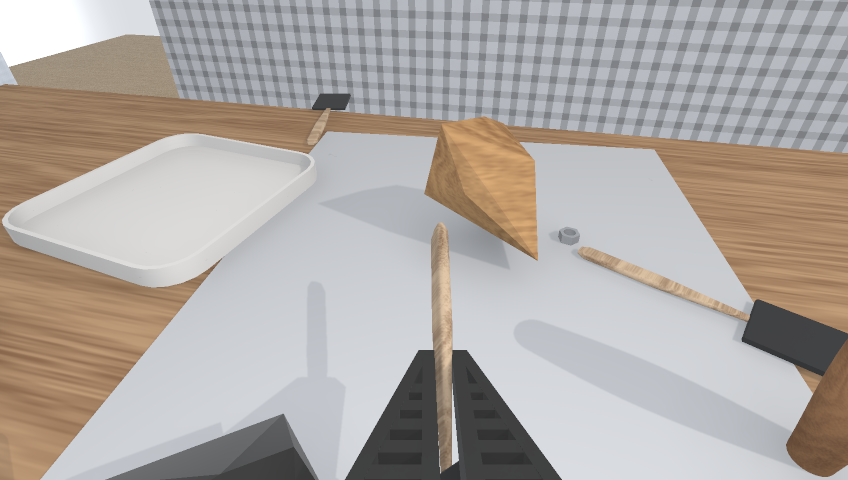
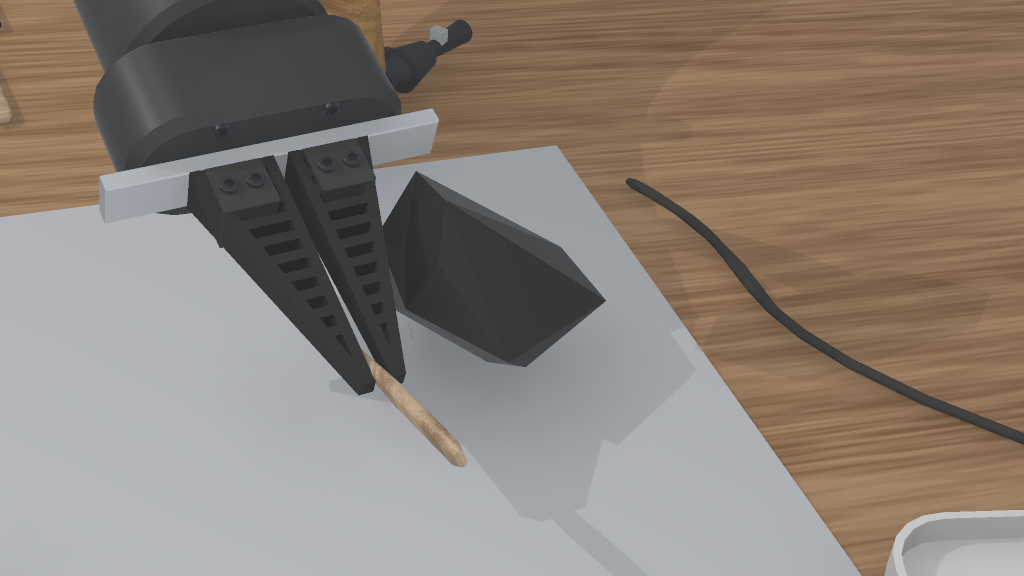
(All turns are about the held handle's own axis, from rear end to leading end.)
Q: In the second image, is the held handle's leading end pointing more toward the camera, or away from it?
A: toward
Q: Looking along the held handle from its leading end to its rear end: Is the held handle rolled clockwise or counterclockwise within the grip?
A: counterclockwise
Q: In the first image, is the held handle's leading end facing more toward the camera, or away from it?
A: away
